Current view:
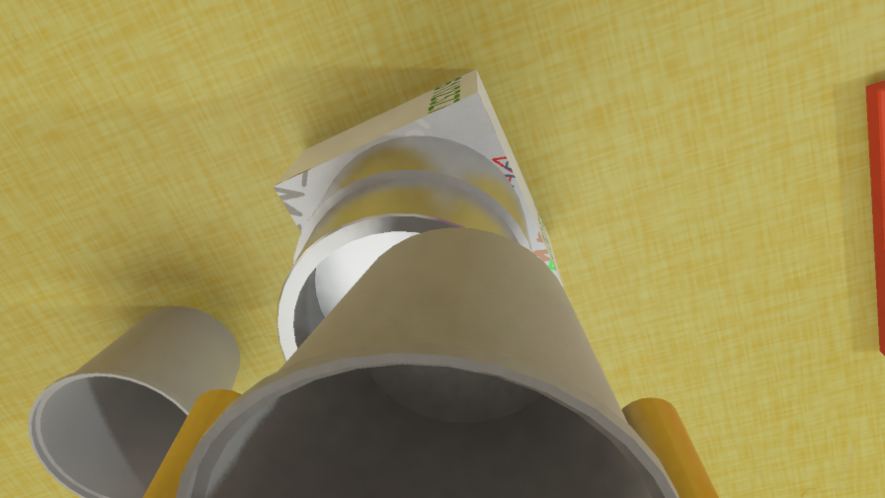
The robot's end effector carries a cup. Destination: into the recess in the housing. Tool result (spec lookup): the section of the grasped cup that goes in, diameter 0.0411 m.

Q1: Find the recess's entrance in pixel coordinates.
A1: (406, 335)
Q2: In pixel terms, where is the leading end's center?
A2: (460, 332)
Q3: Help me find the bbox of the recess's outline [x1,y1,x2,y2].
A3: [294, 231, 519, 424]
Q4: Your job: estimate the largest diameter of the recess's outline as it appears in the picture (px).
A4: 226 px
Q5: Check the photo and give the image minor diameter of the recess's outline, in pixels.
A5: 191 px
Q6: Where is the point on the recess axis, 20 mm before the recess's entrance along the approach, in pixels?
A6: (396, 394)
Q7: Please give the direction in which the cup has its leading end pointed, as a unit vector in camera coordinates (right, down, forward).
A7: [0.09, -0.39, 0.92]
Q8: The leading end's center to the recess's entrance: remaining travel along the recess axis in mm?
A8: 14.9 mm
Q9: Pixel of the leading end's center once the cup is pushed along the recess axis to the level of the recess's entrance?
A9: (461, 293)
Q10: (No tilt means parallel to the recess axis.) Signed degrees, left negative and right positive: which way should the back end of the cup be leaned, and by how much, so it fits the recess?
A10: +4°
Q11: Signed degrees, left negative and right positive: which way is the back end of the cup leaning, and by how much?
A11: -4°
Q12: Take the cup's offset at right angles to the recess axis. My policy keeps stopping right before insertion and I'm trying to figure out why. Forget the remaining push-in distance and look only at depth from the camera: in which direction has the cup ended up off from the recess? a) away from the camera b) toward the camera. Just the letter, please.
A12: b
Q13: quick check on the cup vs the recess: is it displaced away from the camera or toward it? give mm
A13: toward the camera, 11.5 mm
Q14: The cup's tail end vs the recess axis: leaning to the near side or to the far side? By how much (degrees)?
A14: near side, 2°
